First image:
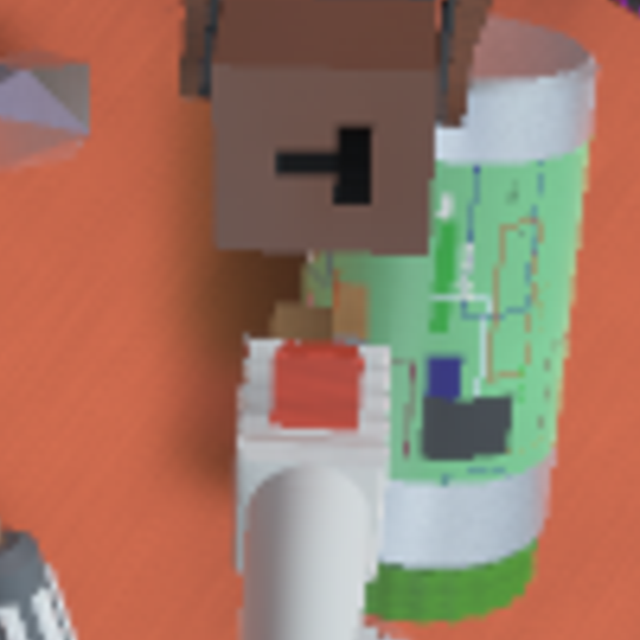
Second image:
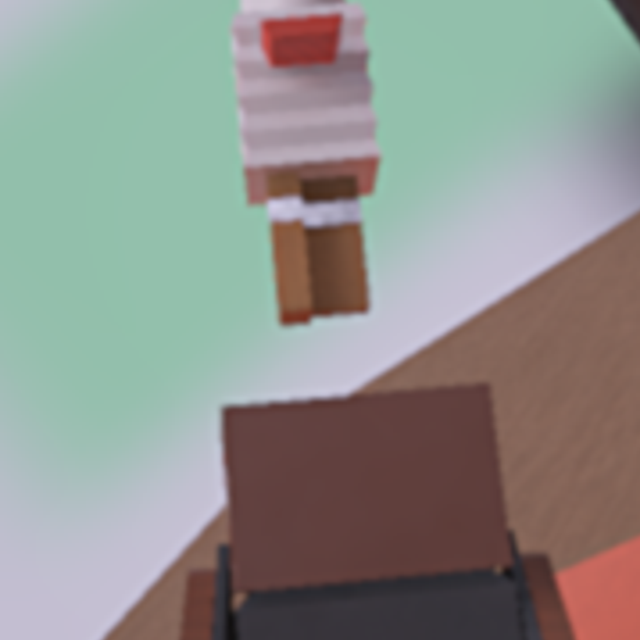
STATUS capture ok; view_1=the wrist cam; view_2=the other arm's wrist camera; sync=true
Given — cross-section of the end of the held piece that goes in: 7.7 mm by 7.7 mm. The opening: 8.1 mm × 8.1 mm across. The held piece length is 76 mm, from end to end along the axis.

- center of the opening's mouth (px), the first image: (324, 163)
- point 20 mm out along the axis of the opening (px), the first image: (315, 306)
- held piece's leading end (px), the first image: (319, 315)
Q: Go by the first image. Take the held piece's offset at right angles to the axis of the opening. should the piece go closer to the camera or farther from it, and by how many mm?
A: closer to the camera, 9.4 mm
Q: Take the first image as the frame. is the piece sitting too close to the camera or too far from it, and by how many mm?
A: too far from the camera, 9.4 mm
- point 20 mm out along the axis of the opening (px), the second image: (319, 156)
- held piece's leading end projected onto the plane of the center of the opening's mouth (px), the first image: (323, 252)
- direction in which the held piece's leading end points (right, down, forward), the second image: [0.09, 0.96, -0.25]
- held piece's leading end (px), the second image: (324, 315)
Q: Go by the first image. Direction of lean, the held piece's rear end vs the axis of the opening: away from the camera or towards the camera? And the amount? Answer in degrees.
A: 0.0°
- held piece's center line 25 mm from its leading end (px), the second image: (296, 31)
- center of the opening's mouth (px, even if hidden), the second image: (345, 410)
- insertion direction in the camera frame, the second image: [0.09, 0.96, -0.25]
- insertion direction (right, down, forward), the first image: [0.00, -0.59, 0.81]
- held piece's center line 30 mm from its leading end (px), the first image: (304, 570)
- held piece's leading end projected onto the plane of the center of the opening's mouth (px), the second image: (335, 425)
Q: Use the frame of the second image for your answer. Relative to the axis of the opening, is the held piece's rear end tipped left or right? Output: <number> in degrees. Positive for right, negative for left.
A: 0.0
